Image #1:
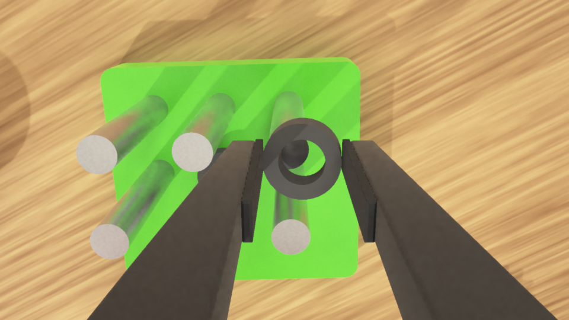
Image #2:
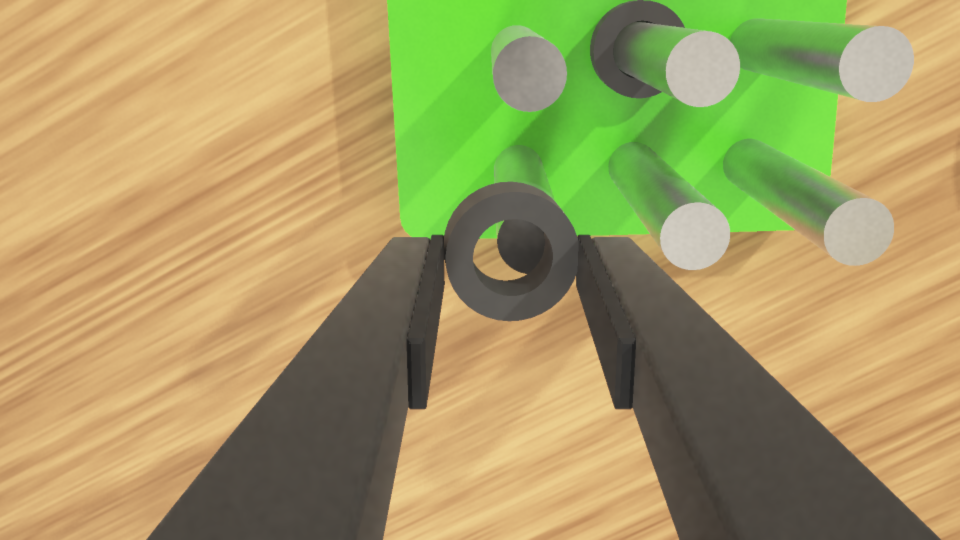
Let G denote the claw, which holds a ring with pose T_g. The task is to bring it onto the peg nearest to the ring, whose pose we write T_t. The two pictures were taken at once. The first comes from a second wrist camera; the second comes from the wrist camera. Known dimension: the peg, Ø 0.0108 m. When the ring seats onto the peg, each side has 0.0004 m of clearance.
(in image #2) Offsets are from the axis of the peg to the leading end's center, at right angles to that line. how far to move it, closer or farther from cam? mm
farther, 1 mm
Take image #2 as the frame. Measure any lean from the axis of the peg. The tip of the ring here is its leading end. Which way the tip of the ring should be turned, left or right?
It should be turned to the right.
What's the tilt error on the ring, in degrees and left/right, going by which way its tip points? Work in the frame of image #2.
5° left
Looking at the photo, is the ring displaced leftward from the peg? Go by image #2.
Yes
